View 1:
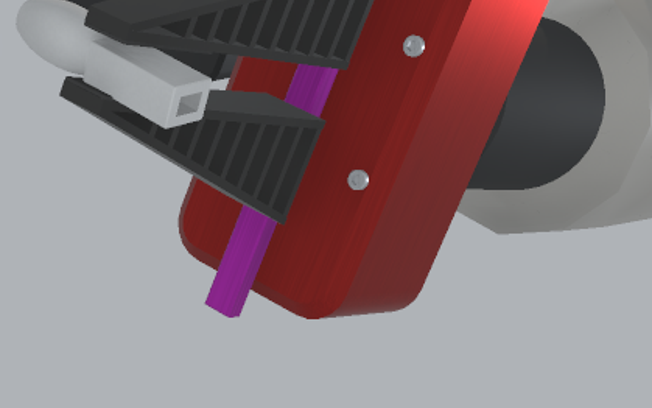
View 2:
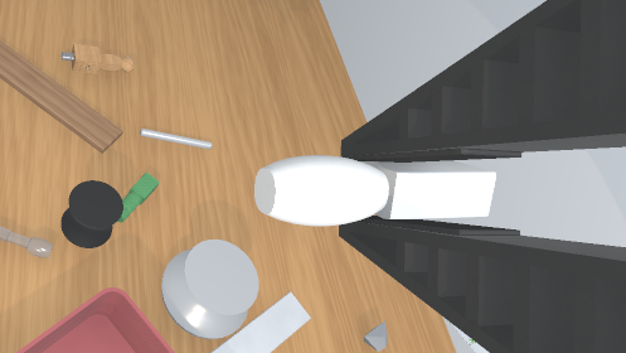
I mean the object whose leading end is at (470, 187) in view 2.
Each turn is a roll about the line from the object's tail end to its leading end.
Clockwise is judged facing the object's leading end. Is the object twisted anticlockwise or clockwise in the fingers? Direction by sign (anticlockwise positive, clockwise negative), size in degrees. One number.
14

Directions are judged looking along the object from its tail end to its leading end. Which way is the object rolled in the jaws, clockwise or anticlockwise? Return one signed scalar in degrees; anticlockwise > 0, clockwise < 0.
-14
